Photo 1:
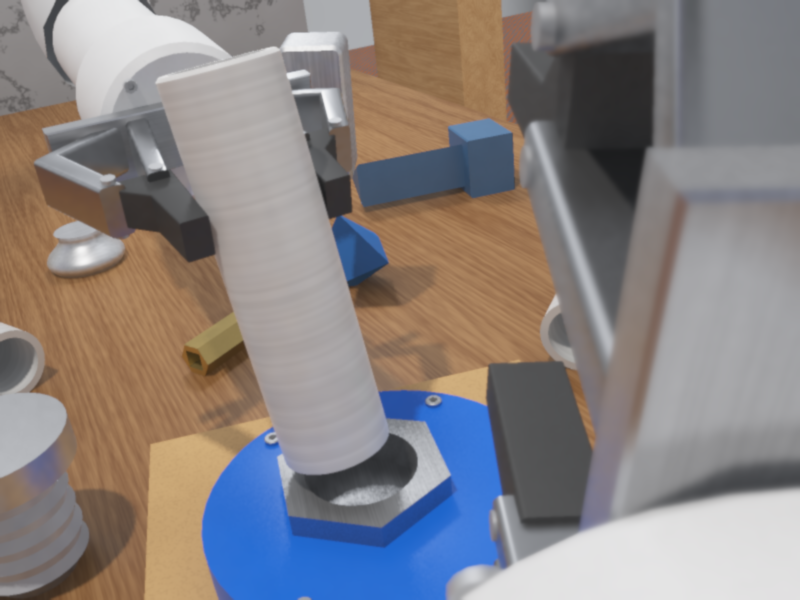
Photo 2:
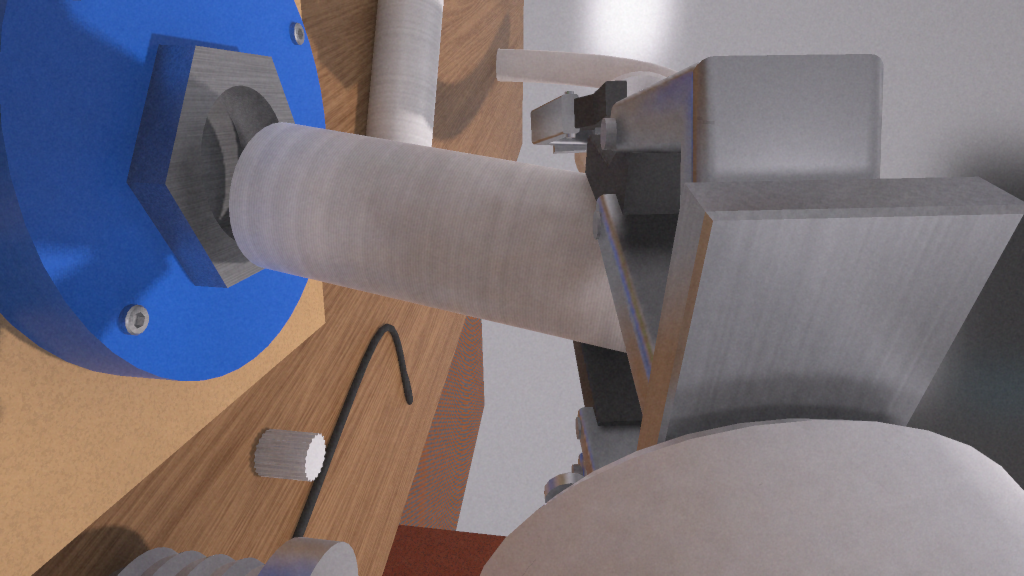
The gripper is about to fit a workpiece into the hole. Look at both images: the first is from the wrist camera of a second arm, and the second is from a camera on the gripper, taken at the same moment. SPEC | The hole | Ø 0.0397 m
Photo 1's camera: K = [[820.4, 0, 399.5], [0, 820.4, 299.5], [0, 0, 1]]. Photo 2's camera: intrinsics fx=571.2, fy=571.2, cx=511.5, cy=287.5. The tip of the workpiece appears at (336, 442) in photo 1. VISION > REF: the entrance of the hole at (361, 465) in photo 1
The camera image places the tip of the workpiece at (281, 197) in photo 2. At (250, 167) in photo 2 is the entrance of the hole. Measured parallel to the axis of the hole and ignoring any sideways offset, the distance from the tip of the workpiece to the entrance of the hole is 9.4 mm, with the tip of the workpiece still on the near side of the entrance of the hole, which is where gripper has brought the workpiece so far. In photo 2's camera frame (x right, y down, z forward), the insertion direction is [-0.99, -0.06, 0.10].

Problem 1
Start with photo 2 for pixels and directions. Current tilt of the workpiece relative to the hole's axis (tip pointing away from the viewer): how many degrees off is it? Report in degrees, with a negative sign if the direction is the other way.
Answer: 8
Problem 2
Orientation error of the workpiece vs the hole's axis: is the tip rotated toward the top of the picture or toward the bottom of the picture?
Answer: up
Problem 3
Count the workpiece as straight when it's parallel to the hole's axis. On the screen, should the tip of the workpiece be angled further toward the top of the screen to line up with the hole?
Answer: No
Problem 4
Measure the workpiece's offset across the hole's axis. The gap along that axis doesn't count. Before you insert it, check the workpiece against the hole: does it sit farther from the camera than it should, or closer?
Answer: Closer
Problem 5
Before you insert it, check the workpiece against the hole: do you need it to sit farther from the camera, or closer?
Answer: Farther
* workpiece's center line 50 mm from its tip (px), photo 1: (295, 311)
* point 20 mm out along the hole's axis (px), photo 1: (353, 418)
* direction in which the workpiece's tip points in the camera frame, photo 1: [0.24, 0.91, 0.34]
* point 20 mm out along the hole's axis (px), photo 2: (325, 170)
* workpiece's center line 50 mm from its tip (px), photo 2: (466, 234)
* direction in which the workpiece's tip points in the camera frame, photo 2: [-0.95, -0.21, 0.21]
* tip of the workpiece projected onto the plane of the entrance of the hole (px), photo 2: (246, 195)
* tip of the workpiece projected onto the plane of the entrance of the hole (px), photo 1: (340, 464)
